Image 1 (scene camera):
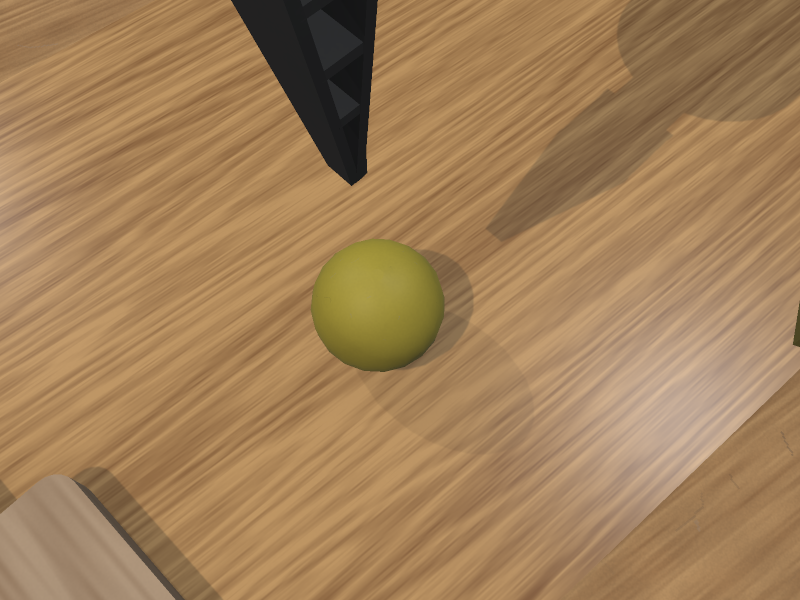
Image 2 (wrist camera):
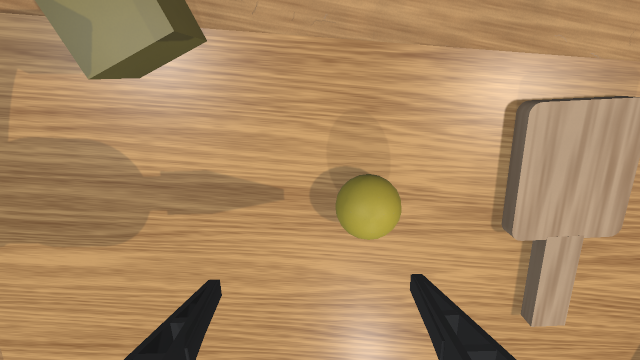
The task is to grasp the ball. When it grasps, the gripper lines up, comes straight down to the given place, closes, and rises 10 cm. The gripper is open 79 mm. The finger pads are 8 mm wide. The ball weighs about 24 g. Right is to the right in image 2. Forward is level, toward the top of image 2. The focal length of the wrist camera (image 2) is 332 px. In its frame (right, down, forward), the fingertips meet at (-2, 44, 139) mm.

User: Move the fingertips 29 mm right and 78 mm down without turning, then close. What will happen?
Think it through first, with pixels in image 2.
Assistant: Open fingertips: (300, 213) and (423, 209)
Their height above the table: 26 mm
Way in: clear.
The fingers overlap it by 17 mm from their tips.
Width at the pads: 41 mm
Once gripped, the pads press on it about 10° from head-on.
Weight: about 24 g
Center of mass: (368, 206), 1 mm horizontally from the middle of where it's gripped
The pads can hold that.
Answer: It's held firmly, and lifts cleanly.

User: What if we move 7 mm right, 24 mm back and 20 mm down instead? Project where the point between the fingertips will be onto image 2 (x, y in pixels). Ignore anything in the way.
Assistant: (329, 302)

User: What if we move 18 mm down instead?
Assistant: (315, 261)

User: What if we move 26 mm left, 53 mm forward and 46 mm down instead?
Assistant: (263, 139)

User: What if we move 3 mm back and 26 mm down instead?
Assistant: (315, 258)
